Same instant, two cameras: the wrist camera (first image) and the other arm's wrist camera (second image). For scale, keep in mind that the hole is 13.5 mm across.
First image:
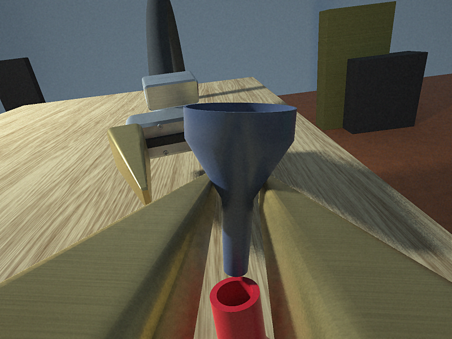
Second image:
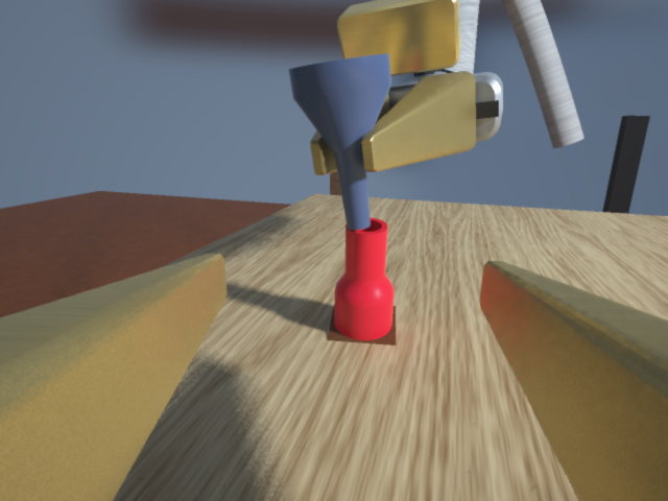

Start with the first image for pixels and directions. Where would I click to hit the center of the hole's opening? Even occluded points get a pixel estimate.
(234, 292)
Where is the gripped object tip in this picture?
(235, 268)
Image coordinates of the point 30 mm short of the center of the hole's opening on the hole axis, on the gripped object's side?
(222, 218)
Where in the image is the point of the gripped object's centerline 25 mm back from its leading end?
(237, 211)
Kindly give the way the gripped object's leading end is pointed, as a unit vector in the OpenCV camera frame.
[-0.01, 0.95, 0.30]
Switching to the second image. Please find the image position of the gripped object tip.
(358, 225)
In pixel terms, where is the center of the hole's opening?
(366, 225)
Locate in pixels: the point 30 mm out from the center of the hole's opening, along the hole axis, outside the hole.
(369, 157)
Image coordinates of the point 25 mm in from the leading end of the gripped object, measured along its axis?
(351, 166)
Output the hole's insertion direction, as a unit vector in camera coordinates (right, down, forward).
[0.00, 0.89, 0.46]
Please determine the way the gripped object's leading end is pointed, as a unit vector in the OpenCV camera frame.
[0.14, 0.92, 0.37]
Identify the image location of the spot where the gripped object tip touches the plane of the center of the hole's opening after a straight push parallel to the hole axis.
(358, 233)
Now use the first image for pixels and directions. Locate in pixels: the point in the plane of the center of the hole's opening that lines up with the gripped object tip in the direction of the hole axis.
(236, 276)
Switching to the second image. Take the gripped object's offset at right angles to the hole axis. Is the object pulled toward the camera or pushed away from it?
pulled
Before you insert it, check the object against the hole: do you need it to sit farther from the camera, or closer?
Farther
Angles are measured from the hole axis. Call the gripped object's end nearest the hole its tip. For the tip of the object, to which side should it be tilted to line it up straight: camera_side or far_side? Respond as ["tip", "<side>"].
["tip", "far_side"]
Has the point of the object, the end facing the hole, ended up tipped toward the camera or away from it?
Toward the camera
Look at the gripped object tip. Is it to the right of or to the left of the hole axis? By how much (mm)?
3.4 mm left
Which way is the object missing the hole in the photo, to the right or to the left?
It's missing it to the left.
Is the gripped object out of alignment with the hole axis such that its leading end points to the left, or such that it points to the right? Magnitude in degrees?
8.2 deg right
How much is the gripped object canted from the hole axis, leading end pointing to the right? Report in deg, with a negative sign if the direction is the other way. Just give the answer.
+8.2
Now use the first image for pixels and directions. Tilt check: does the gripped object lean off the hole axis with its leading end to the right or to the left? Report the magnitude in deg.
8.9 deg left
